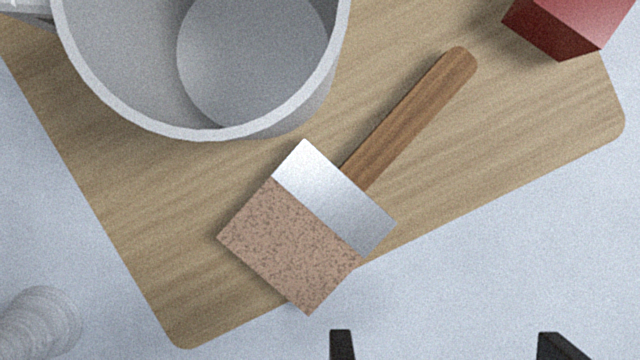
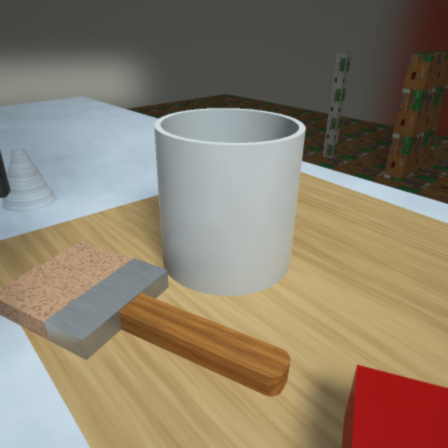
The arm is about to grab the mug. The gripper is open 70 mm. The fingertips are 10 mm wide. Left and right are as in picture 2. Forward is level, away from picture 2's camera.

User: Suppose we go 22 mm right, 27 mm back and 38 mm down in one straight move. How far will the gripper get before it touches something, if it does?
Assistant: All the way
